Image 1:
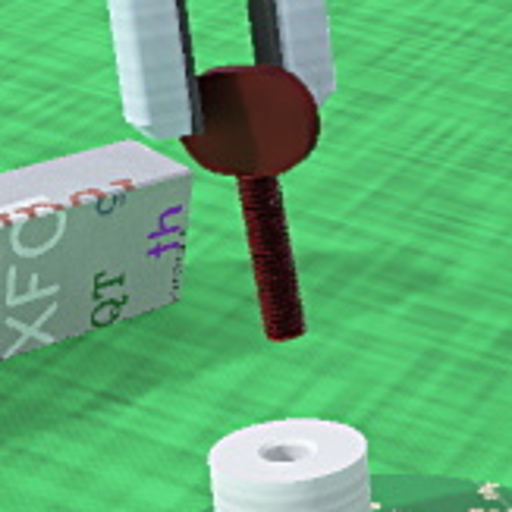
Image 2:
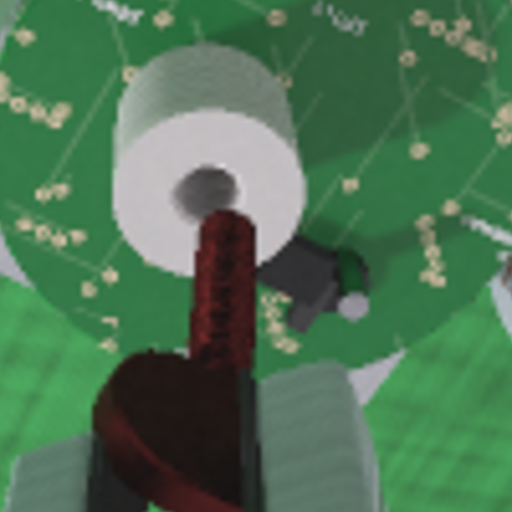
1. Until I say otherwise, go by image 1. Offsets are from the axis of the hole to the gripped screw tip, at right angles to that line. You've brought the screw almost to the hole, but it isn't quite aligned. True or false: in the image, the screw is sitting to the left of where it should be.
False
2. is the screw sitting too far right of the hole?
yes
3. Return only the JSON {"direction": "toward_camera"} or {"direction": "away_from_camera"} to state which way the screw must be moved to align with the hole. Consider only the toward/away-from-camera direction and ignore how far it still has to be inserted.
{"direction": "toward_camera"}
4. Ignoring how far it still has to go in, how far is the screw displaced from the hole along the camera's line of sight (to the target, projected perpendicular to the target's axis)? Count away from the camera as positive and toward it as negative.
+3.9 mm
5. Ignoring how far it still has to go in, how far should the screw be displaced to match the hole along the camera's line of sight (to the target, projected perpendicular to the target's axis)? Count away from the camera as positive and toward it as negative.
-3.9 mm
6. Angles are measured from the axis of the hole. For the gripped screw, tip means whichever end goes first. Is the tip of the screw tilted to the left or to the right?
The tip is tilted to the right.
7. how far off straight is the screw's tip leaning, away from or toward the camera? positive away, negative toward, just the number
+2°
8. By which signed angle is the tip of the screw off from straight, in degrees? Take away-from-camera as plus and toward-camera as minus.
+2°
